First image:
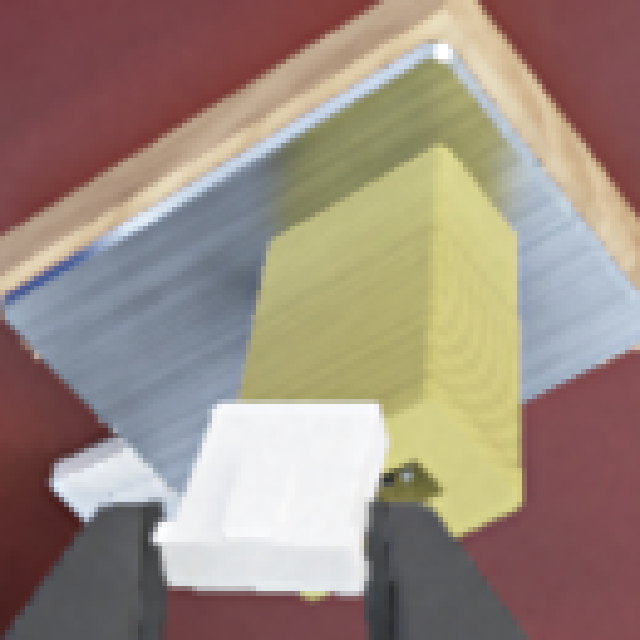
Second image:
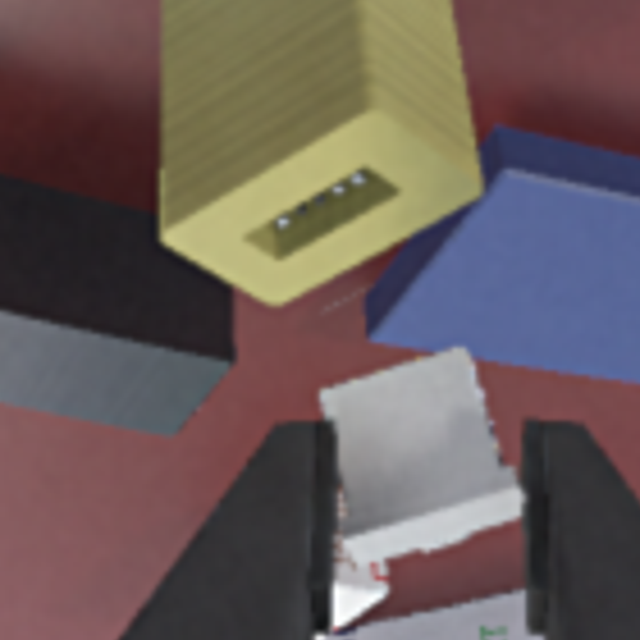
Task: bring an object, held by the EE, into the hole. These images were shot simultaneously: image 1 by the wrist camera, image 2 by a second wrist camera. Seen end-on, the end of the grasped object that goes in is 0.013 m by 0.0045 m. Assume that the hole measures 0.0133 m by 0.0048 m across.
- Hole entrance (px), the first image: (367, 505)
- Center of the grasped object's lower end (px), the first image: (301, 423)
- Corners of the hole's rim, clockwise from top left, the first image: (289, 517), (415, 457), (447, 492), (321, 550)
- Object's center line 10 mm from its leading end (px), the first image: (273, 516)
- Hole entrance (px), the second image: (320, 215)
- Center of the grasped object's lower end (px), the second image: (397, 380)
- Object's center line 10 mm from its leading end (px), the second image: (423, 476)
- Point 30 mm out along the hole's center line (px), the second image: (352, 556)
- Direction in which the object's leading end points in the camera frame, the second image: [-0.23, -0.61, 0.76]
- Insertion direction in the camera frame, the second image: [-0.11, -0.68, 0.72]
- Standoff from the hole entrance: 0.70 cm
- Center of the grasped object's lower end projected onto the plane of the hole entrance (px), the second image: (389, 312)
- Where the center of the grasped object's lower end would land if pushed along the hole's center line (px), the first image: (310, 366)

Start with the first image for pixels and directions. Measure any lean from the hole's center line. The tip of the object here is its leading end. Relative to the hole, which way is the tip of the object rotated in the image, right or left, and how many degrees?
Right, 6 degrees

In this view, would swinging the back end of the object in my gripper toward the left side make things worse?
Yes

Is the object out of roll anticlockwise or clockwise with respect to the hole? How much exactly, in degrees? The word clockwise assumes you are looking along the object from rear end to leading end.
Clockwise, 25 deg

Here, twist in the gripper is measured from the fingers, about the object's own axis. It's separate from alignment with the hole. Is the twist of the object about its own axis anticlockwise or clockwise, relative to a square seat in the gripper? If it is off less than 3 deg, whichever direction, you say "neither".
Anticlockwise

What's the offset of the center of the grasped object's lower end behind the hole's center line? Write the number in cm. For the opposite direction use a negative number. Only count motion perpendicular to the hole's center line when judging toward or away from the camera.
-1.48

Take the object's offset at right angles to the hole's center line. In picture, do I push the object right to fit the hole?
Yes

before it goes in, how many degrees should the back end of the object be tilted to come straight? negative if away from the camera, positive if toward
+5°

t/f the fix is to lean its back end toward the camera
true

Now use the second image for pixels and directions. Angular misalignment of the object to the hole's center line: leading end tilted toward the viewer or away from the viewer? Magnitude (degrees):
Away, 4 deg
